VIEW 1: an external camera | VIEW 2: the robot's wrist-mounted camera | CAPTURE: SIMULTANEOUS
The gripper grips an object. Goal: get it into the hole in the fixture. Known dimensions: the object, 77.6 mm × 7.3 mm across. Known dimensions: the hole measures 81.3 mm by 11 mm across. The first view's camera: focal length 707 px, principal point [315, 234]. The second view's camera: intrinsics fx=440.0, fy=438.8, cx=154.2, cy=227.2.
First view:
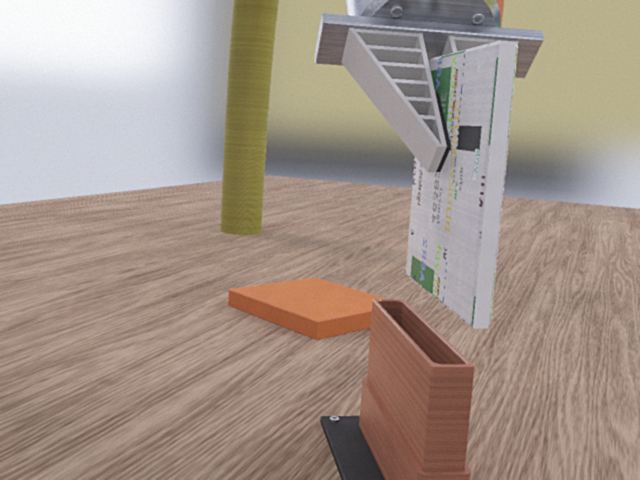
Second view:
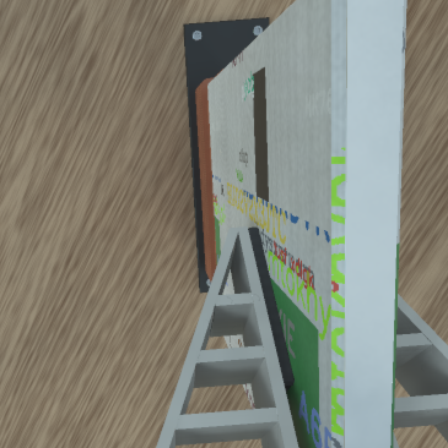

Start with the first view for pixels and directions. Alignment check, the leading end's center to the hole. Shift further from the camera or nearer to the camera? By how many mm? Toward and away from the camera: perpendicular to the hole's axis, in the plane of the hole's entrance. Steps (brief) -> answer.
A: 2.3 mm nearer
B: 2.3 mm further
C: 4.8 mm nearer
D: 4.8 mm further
The first view: leading end at [442, 298], hole at [416, 327]
The second view: leading end at [225, 211], hole at [248, 199]
Let g be the gap along the axis, d the offset away from the first view's camera, and s the offset to the right in the first view
s ≈ 8.8 mm
In the first view it looks 11.8 mm out along the axis: 0.96 g + 0.27 d = 11.8
In the second view it looks 6.9 mm across the axis (down is positive): 0.97 d + 0.26 s = 6.9
Solving: g = 11.0 mm, d = 4.8 mm
Answer: C
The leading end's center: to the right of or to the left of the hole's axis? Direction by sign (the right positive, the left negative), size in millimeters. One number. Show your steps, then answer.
Leading end at [442, 298], hole at [416, 327]
Gap along the axis ≈ 11.0 mm
Pushed straight in, it lands at [439, 326]
Its miss has a component of 23.4 px to the right
Scale that way ≈ 2.67 px/mm
Offset = 23.4 / 2.67 = 8.8 mm
Answer: 8.8
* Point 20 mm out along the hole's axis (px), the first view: [420, 275]
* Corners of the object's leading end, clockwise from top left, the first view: [407, 275], [419, 276], [487, 327], [472, 327]
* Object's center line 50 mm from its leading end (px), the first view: [453, 166]
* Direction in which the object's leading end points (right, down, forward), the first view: [-0.06, 0.99, 0.16]
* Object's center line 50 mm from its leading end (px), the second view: [268, 250]
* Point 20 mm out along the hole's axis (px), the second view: [264, 207]
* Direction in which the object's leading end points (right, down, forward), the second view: [-0.02, -0.19, 0.98]
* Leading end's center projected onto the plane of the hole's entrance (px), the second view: [219, 206]
